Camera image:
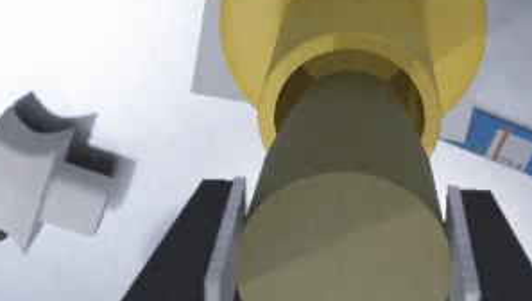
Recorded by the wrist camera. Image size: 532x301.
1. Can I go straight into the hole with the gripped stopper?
Yes. It's lined up and straight, so guide it straight in.

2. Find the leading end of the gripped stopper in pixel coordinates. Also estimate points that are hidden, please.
[349, 122]

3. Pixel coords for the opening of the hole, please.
[349, 119]

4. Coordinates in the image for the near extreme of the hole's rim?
[352, 48]

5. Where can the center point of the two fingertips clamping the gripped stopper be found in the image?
[345, 213]

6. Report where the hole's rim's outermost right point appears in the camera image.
[424, 122]

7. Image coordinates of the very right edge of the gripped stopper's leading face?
[405, 124]

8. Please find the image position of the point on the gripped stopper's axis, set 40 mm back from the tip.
[344, 248]

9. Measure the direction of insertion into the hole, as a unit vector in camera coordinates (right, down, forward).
[0.00, -0.26, 0.97]

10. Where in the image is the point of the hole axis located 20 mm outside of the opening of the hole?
[347, 173]

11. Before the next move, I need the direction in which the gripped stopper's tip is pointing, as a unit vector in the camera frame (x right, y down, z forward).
[0.00, -0.26, 0.97]

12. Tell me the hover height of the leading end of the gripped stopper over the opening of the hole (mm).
1.1 mm

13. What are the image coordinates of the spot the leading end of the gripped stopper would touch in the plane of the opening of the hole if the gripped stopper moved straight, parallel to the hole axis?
[349, 119]

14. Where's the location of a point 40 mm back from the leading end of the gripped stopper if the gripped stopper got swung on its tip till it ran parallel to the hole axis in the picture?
[344, 248]

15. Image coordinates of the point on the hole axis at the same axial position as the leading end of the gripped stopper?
[349, 122]
